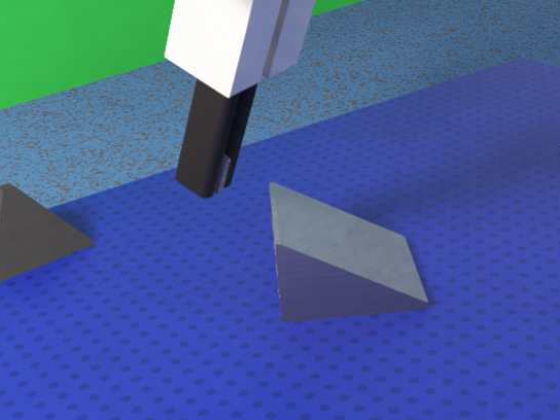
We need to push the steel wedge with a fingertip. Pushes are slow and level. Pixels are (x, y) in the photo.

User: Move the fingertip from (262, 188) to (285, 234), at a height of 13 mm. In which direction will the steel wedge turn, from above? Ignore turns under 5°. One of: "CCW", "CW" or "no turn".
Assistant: CCW
